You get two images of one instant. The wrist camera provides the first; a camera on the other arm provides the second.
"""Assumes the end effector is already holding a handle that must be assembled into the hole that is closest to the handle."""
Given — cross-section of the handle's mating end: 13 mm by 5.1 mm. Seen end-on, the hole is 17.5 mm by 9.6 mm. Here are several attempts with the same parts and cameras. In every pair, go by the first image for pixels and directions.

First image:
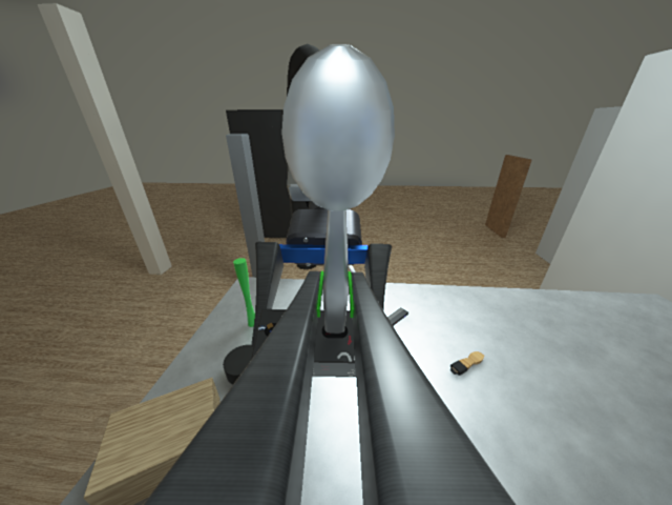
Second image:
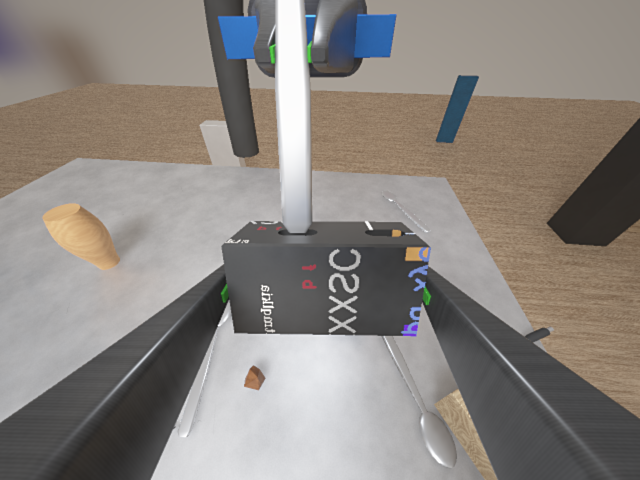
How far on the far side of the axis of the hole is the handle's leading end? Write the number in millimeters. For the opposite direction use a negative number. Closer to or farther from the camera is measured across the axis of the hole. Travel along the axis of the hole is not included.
0.0

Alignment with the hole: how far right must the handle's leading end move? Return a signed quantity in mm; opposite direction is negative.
0.0

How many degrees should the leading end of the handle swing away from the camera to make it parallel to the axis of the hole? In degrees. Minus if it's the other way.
0

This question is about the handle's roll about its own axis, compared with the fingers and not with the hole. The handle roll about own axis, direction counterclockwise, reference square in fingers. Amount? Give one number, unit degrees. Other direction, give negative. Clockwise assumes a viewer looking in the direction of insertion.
0

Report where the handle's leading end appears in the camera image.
[334, 330]

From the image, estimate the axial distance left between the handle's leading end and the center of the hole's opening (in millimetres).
0.1 mm

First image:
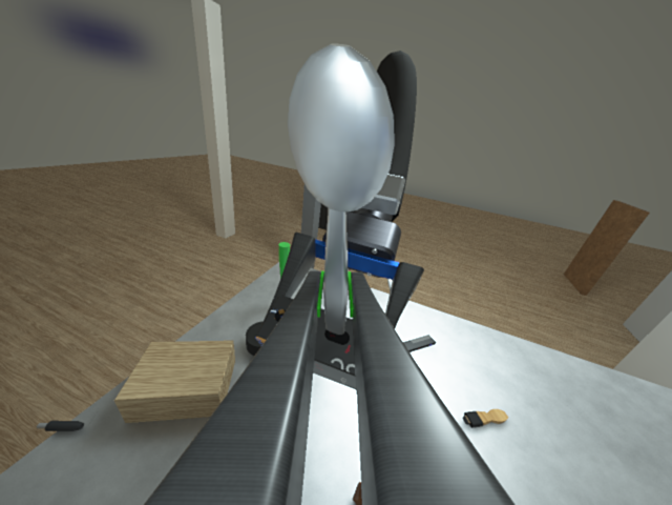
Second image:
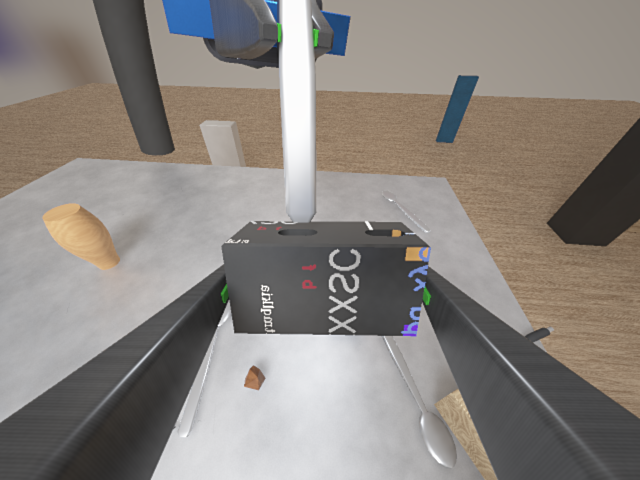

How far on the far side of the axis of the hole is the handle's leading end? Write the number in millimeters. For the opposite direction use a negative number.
1.4

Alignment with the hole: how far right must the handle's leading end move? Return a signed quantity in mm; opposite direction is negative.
1.5

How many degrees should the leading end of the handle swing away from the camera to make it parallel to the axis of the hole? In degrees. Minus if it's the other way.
0

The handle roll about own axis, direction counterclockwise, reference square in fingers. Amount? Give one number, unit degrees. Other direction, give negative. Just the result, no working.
-19

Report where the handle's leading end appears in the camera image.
[334, 330]

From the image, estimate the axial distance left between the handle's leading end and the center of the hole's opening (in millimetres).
5.1 mm

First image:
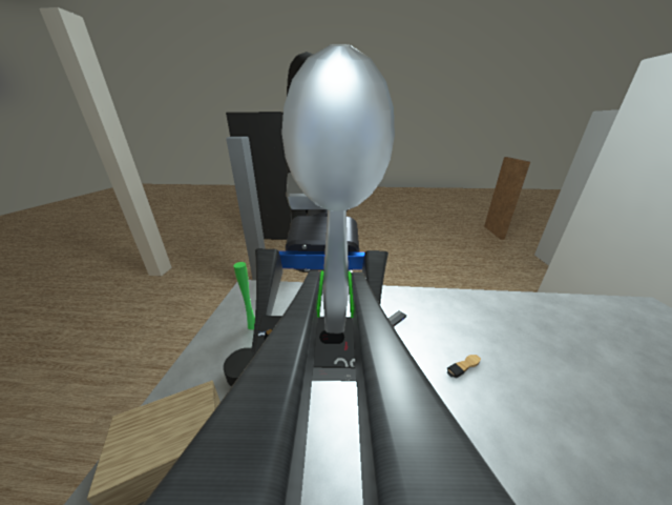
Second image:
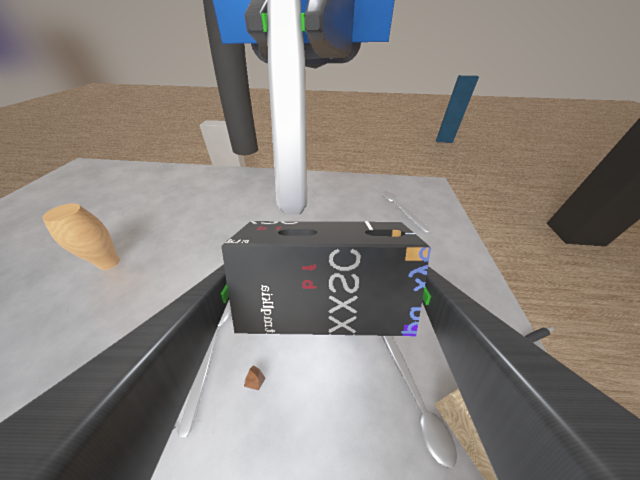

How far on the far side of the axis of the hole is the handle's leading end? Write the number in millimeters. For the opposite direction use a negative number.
1.0

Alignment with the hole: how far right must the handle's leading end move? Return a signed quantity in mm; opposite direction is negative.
-1.9

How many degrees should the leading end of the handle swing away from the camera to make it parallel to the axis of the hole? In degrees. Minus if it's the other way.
0

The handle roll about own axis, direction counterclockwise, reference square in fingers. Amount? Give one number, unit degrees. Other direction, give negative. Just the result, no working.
0

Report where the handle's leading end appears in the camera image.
[334, 330]

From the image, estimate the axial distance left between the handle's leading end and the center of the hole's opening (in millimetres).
8.6 mm

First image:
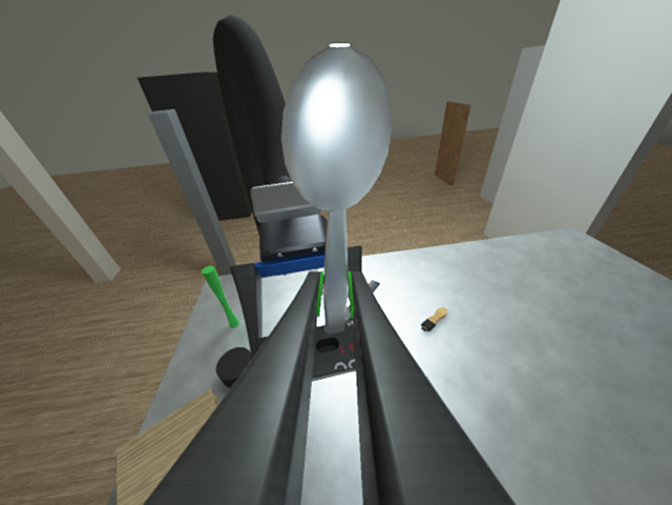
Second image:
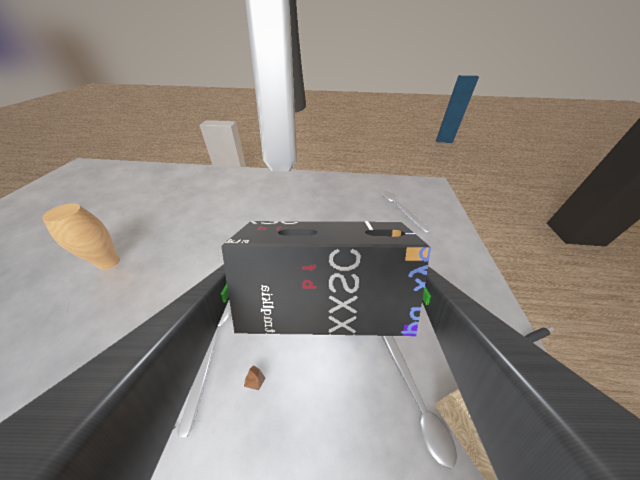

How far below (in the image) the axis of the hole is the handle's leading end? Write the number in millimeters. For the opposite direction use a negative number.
-4.4

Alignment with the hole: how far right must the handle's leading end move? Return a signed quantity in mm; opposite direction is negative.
-4.5

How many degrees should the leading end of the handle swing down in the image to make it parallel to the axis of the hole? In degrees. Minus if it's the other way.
-8

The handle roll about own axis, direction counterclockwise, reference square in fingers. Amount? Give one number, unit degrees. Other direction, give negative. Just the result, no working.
12

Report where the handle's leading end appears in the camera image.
[334, 330]

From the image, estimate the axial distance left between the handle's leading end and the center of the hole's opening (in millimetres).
26.2 mm

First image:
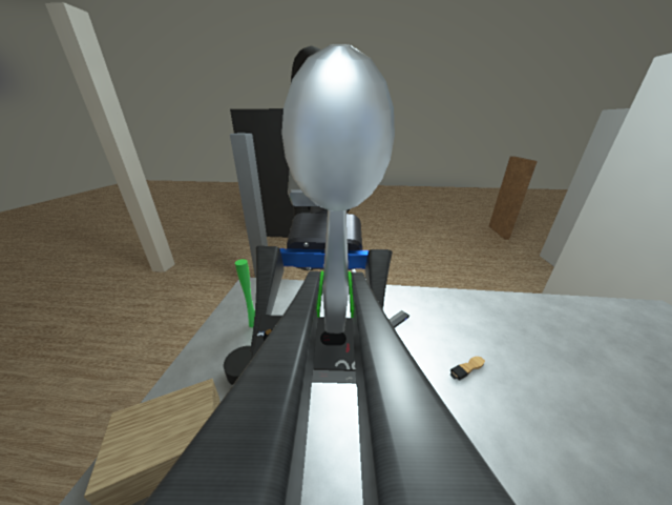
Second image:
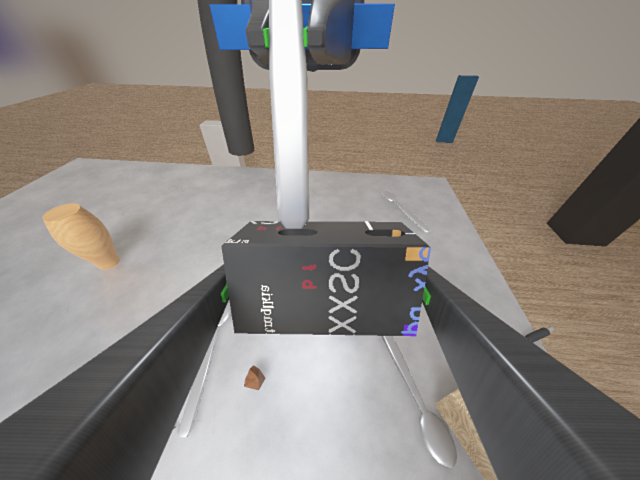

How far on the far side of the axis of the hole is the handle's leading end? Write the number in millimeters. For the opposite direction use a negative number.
3.7

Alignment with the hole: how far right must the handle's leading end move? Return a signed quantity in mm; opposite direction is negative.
-1.0

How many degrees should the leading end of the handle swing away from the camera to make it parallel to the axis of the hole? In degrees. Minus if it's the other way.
0

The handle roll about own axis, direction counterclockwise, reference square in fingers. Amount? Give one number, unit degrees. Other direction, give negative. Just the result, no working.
0

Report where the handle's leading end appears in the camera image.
[334, 330]

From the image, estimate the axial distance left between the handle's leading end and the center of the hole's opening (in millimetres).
3.3 mm

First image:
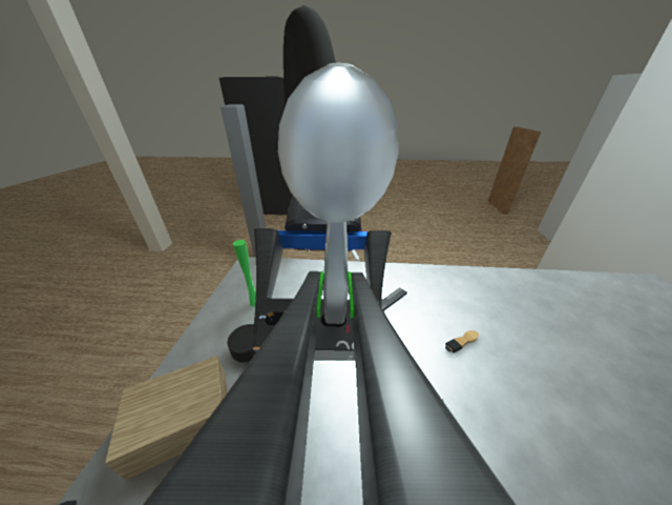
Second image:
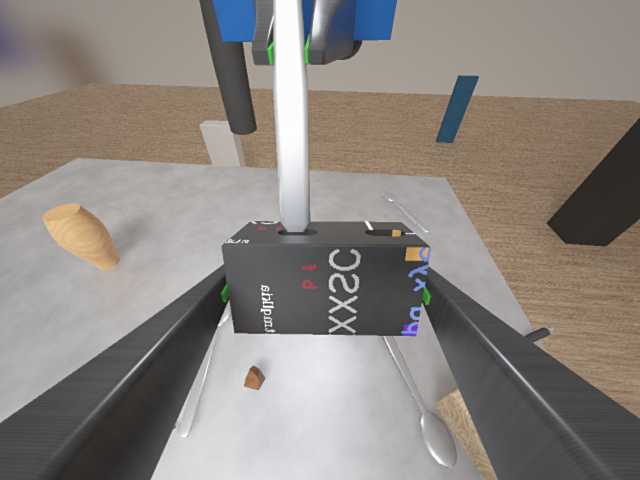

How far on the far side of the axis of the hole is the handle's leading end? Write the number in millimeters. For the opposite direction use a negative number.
-1.2

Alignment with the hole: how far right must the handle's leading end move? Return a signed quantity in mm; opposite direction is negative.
-0.9

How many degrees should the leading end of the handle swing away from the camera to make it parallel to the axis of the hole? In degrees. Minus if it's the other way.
0

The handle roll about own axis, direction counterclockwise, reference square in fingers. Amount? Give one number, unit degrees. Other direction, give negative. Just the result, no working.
0

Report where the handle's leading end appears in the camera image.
[335, 321]

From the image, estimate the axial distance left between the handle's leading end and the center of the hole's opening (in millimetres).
0.2 mm
